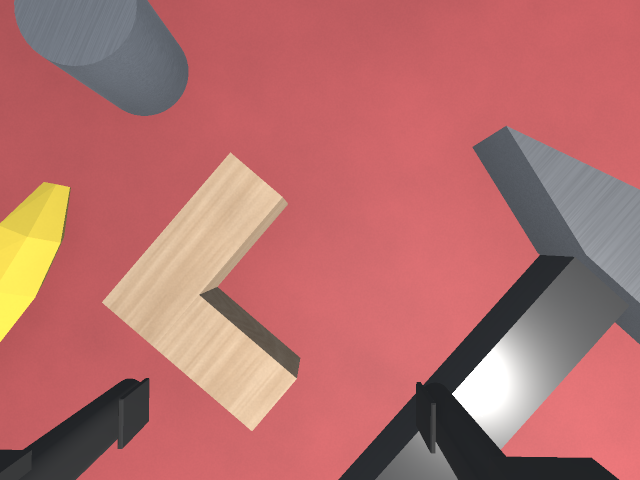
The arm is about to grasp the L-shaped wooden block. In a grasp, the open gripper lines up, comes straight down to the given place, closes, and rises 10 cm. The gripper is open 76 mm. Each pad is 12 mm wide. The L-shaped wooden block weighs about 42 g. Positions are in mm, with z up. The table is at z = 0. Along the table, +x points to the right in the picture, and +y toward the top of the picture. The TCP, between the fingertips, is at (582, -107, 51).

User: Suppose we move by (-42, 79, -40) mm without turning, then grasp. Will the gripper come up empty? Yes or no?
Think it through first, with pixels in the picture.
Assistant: Open fingertips: (86, 154) and (281, 157)
Their height above the table: 11 mm
Way in: clear.
The fingers overlap it by 13 mm from their tips.
They only catch its edge, so the first finger pushes it aside.
Answer: Yes
